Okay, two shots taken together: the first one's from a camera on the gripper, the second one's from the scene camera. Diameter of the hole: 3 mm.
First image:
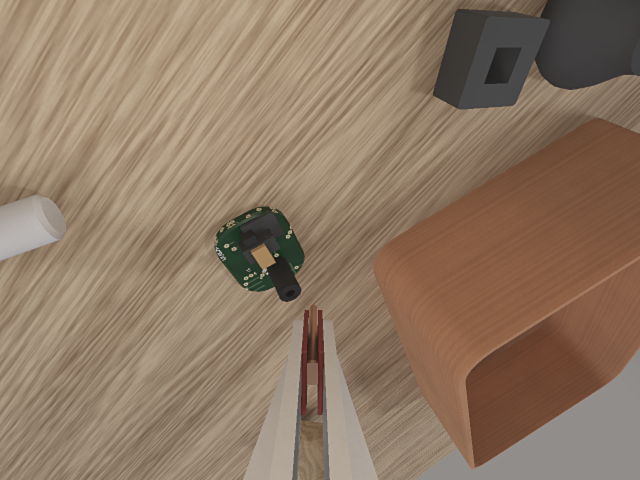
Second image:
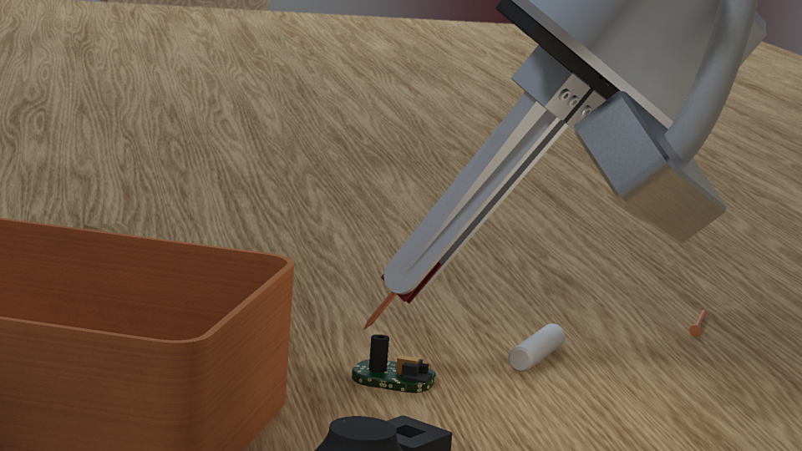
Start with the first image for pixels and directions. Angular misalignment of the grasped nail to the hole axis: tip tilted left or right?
right

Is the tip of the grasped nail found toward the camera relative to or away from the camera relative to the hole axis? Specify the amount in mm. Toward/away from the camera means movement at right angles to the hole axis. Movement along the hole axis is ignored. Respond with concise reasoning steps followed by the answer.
The first image: tip at (313, 303), hole at (290, 293)
The second image: tip at (363, 329), hole at (380, 337)
Let g be the gap along the axis, d the offset away from the first image's camera, and s the offset to the right in the first image
s ≈ 4.9 mm
In the first image it looks 6.2 mm out along the axis: 0.78 g + 0.63 d - 0.02 s = 6.2
In the second image it looks -6.8 mm across the axis (right is positive): -0.96 d - 0.29 s = -6.8
Solving: g = 3.5 mm, d = 5.6 mm
Answer: away, 5.6 mm

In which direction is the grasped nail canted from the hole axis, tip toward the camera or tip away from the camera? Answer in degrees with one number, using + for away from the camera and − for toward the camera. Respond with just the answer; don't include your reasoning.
33
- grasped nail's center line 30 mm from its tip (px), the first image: (312, 355)
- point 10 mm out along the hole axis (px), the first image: (302, 317)
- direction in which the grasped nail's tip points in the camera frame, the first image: [-0.01, -0.24, 0.97]
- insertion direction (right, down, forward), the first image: [-0.40, -0.60, 0.69]
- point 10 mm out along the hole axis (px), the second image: (382, 313)
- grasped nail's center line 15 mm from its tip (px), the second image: (387, 300)
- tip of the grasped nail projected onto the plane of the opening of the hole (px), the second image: (363, 338)
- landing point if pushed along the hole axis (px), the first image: (309, 295)

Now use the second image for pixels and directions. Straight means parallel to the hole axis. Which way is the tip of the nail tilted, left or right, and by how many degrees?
Left, 35 degrees

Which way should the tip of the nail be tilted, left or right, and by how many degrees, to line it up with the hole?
Right, 35 degrees
